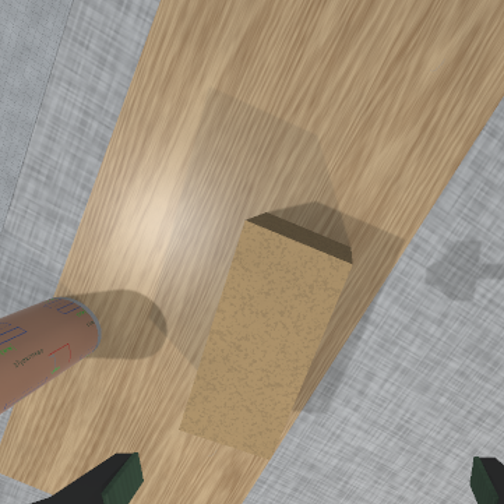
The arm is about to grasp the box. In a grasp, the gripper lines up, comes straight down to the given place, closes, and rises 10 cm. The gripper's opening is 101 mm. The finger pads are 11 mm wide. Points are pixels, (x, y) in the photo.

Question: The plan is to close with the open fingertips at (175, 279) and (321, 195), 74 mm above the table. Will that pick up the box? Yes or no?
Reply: No
